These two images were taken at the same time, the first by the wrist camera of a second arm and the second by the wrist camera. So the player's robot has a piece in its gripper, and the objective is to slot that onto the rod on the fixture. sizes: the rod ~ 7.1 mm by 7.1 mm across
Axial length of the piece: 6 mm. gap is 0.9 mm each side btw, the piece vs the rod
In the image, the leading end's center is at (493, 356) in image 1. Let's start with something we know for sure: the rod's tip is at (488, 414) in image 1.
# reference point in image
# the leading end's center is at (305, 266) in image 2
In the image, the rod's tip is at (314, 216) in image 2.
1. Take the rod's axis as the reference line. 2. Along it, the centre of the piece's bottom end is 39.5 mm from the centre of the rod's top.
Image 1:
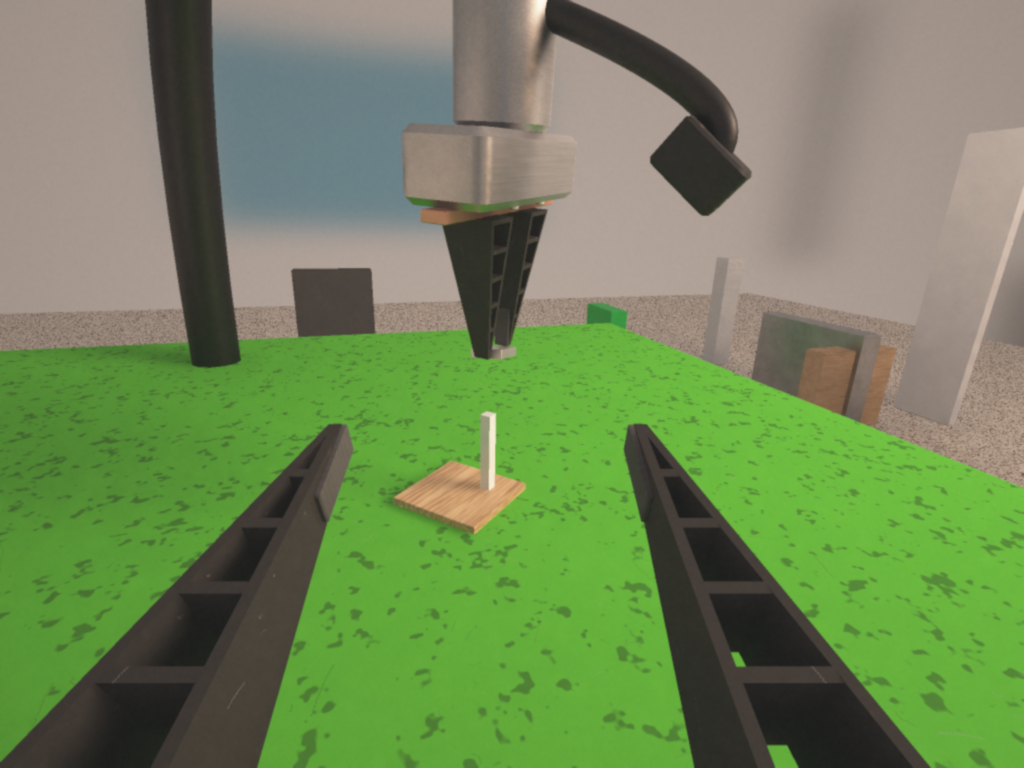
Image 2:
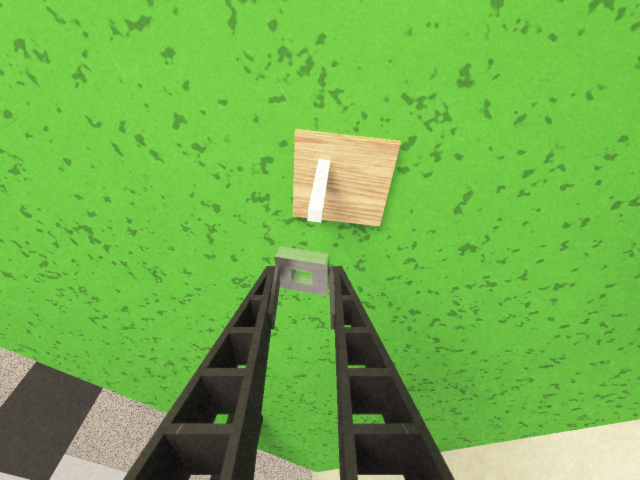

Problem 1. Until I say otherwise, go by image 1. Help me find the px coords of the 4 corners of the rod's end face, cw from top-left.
(480, 414), (486, 411), (495, 413), (489, 417)
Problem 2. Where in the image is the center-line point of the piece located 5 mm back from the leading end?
(493, 348)
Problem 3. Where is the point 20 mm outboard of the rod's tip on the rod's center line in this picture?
(488, 385)
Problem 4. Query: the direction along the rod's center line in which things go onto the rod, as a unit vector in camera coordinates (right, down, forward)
[-0.03, 0.95, 0.31]
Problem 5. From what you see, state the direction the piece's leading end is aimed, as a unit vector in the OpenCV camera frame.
[0.01, 0.99, 0.17]
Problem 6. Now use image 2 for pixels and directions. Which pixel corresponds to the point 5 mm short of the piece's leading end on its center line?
(302, 275)
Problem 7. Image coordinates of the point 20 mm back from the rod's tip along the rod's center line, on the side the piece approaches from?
(310, 241)
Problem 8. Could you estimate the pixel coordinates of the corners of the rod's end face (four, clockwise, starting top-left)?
(308, 210), (322, 211), (321, 222), (307, 220)
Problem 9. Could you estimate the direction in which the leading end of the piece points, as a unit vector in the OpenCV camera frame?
[0.22, -0.72, 0.66]
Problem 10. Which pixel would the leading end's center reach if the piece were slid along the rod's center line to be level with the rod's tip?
(315, 210)
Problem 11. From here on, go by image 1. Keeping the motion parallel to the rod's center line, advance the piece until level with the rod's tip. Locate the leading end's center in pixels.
(493, 415)
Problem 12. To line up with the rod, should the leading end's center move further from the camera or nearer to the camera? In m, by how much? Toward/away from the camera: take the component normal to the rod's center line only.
further, 0.002 m
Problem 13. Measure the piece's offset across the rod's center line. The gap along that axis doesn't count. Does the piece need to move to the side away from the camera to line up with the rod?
Yes
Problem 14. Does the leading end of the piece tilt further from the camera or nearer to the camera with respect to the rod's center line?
nearer
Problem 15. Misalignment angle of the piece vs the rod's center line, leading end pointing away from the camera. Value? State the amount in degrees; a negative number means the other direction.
-9
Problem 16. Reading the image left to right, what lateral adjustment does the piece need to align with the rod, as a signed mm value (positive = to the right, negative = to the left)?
-3 mm
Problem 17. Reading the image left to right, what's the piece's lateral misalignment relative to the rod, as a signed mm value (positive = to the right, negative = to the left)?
+3 mm
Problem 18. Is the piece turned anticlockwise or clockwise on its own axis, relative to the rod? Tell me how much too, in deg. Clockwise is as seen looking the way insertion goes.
anticlockwise, 4°
